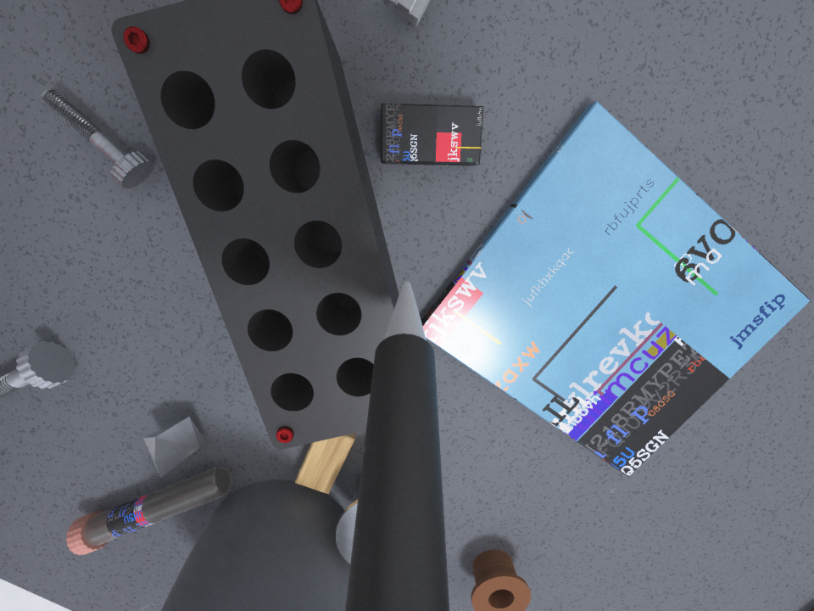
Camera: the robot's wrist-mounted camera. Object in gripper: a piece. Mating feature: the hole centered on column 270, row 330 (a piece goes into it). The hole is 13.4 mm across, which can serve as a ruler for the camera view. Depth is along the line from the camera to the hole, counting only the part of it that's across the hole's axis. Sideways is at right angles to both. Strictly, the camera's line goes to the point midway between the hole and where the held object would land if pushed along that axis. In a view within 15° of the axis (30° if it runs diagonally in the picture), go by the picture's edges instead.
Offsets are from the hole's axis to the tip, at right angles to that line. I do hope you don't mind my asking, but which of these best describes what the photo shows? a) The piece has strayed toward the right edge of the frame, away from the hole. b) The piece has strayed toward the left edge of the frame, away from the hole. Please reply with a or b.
a
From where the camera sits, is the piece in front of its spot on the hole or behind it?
in front
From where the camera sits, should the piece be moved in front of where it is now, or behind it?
behind
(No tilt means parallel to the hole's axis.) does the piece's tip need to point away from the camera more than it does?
yes
